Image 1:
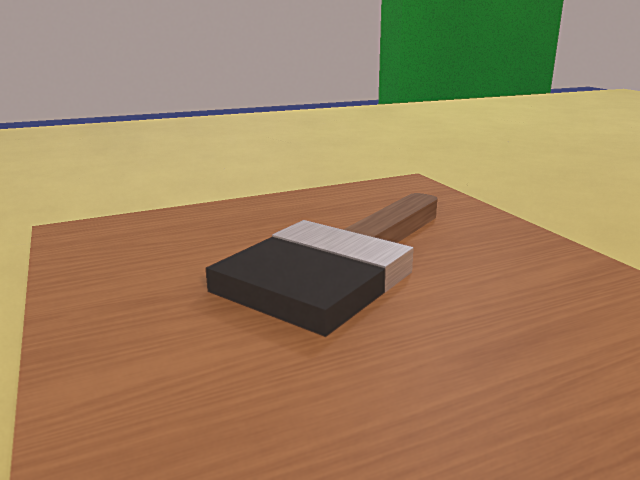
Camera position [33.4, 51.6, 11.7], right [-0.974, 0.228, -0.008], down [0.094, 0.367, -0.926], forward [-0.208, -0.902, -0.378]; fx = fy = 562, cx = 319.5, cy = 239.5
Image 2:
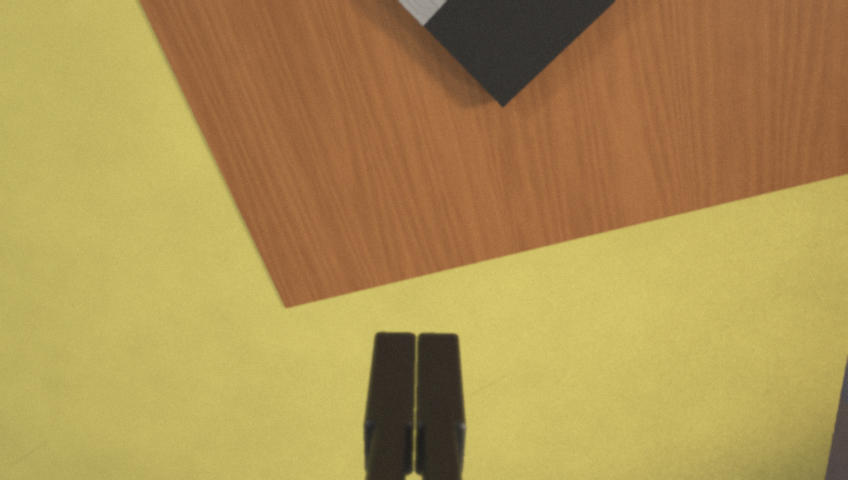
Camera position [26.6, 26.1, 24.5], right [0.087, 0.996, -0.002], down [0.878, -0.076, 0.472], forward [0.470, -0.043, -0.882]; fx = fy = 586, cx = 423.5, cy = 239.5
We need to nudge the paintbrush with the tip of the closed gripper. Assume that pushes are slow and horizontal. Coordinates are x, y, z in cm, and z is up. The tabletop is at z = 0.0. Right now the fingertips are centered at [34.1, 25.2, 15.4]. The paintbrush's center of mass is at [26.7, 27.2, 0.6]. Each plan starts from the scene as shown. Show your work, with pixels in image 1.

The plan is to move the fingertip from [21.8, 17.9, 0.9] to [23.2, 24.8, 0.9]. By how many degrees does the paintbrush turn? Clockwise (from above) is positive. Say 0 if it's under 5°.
Center of mass: [341, 252]
Path: [376, 187] to [393, 225]
Looking along the push, its line passes 3.0 cm left of the center of mass.
Pushing on the left turns it clockwise.
Answer: 18

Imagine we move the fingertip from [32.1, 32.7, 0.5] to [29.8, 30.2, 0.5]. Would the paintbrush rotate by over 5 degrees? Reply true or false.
Center of mass: [341, 252]
Path: [244, 324] to [290, 288]
Looking along the push, its line passes 0.3 cm left of the center of mass.
That leaves almost no lever to turn it.
Answer: false

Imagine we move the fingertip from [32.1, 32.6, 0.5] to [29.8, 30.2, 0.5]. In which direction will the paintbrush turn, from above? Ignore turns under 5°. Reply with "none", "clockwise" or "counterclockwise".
Center of mass: [341, 252]
Path: [243, 323] to [291, 289]
Looking along the push, its line passes 0.1 cm left of the center of mass.
That leaves almost no lever to turn it.
Answer: none

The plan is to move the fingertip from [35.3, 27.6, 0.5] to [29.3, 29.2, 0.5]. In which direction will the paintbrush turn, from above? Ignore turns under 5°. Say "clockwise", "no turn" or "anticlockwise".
Center of mass: [341, 252]
Path: [160, 277] to [297, 277]
Looking along the push, its line passes 2.5 cm right of the center of mass.
Pushing on the right turns it counterclockwise.
Answer: anticlockwise

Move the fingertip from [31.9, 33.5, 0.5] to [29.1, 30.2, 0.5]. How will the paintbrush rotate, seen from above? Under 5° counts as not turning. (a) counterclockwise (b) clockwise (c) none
Center of mass: [341, 252]
Path: [250, 333] to [306, 286]
Looking along the push, its line passes 0.1 cm right of the center of mass.
That leaves almost no lever to turn it.
Answer: c

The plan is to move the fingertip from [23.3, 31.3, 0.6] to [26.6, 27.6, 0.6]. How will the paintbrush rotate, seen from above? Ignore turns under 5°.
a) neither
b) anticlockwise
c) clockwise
Center of mass: [341, 252]
Path: [440, 281] to [345, 254]
Looking along the push, its line passes 0.1 cm left of the center of mass.
That leaves almost no lever to turn it.
Answer: a
